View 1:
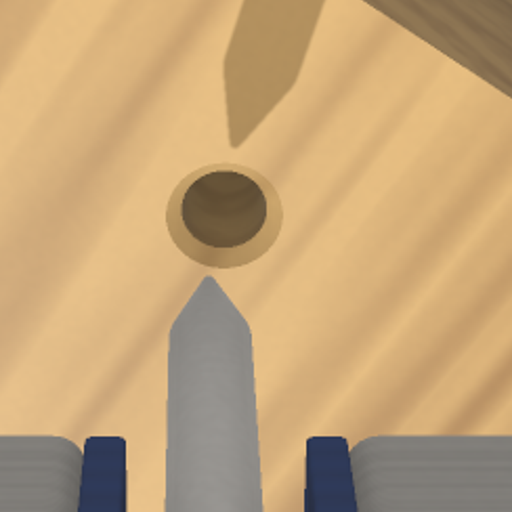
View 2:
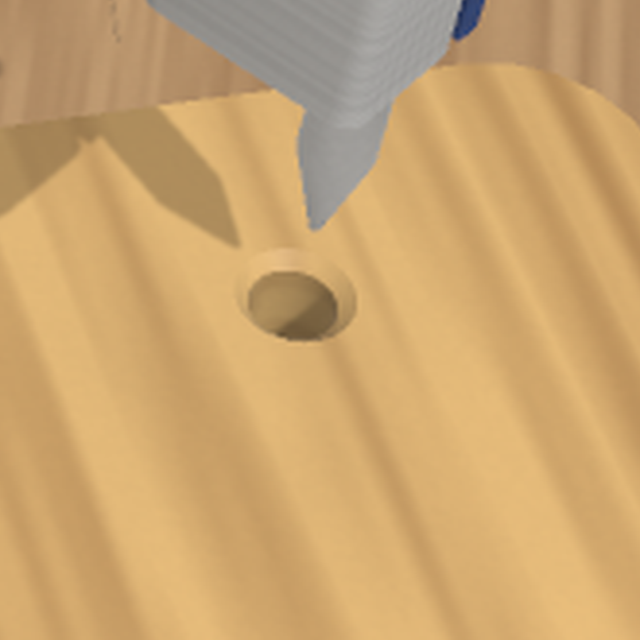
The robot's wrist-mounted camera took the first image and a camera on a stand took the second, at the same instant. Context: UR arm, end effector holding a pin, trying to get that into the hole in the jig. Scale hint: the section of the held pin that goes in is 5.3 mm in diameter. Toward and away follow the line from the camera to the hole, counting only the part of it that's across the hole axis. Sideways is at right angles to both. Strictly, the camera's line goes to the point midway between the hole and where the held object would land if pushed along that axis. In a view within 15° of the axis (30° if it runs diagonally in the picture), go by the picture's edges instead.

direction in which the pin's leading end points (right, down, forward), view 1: [0.00, -0.40, 0.92]
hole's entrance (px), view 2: (295, 294)
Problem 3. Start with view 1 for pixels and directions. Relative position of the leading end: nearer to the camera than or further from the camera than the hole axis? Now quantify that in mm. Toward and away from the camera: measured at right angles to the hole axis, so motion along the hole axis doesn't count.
1 mm further
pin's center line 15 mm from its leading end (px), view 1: (211, 398)
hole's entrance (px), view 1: (224, 216)
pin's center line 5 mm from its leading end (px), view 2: (328, 178)
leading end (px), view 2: (314, 227)
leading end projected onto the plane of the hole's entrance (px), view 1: (207, 223)
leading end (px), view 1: (208, 280)
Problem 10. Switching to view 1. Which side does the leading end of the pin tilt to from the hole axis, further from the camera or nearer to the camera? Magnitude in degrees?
0 deg
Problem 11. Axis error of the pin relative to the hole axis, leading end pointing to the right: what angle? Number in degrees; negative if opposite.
0
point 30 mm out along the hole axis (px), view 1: (233, 448)
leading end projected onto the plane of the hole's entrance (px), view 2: (291, 309)
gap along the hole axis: 9 mm
